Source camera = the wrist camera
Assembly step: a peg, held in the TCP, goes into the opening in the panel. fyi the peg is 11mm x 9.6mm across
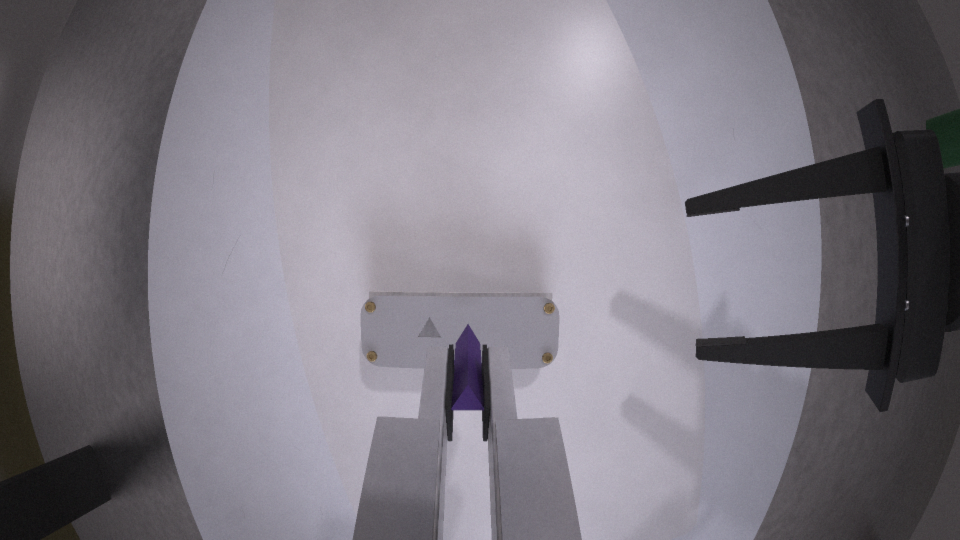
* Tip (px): [467, 336]
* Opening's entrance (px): [429, 330]
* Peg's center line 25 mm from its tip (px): [467, 361]
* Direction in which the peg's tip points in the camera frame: [0.00, -0.19, 0.98]
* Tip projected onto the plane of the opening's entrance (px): [468, 331]
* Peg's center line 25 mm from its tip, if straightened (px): [467, 349]
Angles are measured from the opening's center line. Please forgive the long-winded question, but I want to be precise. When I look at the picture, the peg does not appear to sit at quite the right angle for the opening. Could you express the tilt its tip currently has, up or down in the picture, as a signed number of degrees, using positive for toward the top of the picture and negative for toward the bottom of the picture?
+11°
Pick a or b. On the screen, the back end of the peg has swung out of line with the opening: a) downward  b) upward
a
